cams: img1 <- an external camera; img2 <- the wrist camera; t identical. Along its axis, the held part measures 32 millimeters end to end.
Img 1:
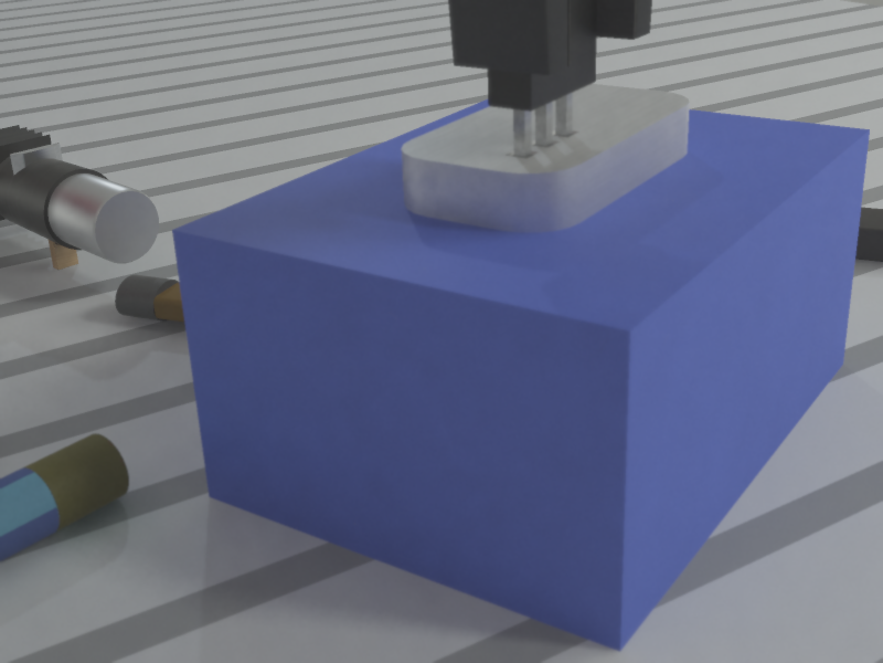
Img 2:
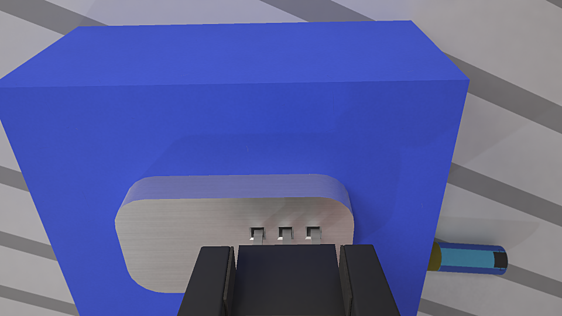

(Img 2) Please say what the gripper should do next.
It's lined up and straight, so guide it straight in.
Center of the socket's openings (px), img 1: [543, 143]
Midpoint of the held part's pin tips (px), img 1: [543, 143]
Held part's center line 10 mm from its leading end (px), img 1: [543, 90]
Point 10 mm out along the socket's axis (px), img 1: [543, 91]
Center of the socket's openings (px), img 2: [285, 233]
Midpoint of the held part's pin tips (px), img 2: [286, 232]
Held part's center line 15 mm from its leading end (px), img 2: [287, 272]
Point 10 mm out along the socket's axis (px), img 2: [285, 258]
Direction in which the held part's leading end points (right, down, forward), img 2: [0.00, -0.53, 0.85]
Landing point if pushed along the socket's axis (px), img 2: [286, 232]
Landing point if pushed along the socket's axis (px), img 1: [543, 143]
